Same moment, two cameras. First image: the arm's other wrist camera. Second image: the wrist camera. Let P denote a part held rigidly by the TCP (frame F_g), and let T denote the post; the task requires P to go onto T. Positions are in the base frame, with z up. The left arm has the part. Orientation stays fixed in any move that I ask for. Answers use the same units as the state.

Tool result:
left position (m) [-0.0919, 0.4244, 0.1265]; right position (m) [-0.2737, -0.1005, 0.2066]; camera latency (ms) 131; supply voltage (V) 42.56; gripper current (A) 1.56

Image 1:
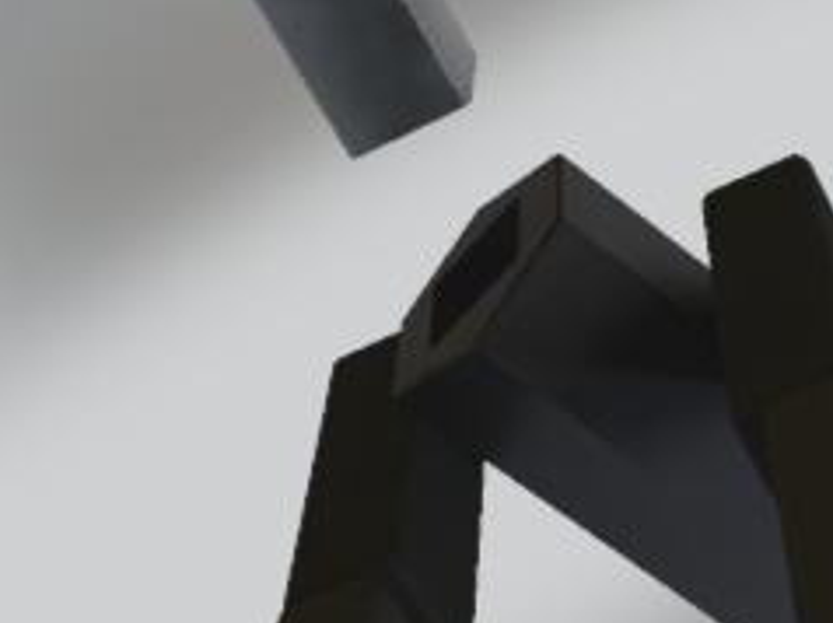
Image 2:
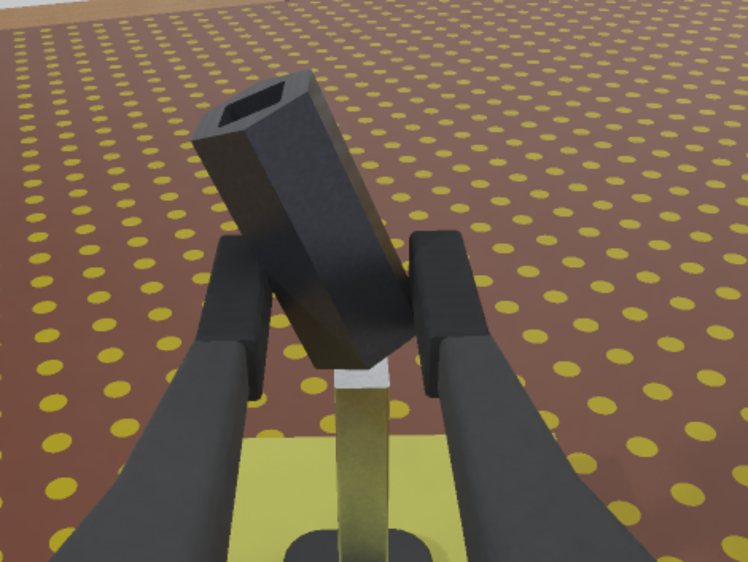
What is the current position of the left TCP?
[-0.0919, 0.4244, 0.1265]
